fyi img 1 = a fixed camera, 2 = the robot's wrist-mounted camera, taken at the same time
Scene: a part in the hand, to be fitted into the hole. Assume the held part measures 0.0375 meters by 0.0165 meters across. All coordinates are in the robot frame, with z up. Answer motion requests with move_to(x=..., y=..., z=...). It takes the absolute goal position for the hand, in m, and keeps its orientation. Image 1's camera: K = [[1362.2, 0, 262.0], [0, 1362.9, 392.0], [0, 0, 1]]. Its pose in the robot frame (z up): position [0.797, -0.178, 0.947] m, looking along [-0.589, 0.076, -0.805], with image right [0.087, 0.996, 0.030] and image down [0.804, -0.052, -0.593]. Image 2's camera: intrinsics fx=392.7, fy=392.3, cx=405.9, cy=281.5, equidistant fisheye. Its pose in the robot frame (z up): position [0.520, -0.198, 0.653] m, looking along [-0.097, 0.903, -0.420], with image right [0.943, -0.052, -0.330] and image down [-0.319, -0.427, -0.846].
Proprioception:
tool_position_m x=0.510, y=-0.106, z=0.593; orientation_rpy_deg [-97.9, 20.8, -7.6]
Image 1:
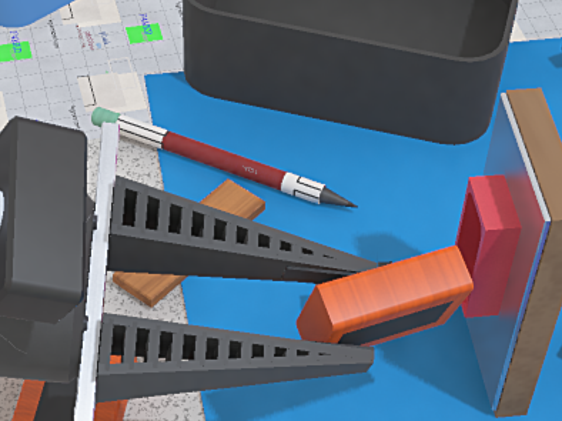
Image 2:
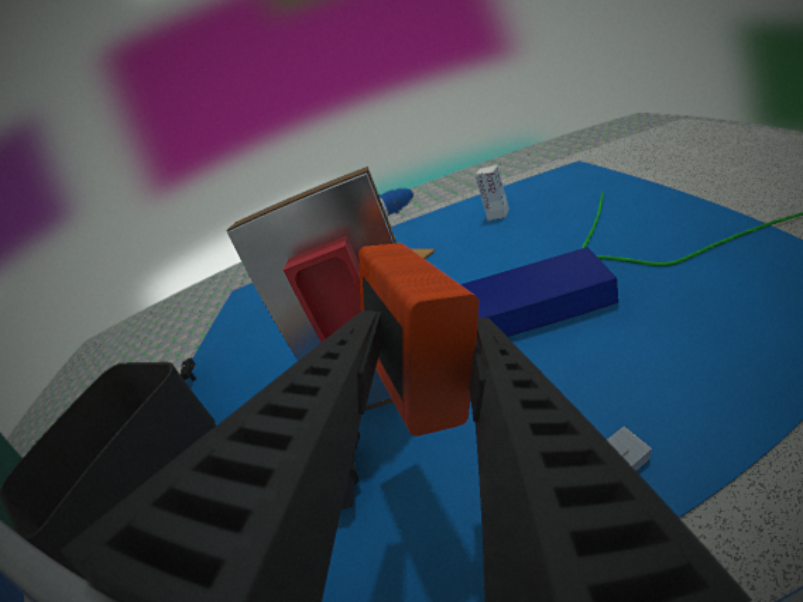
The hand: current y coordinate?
-0.106 m
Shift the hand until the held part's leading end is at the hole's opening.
move_to(x=0.490, y=-0.095, z=0.589)
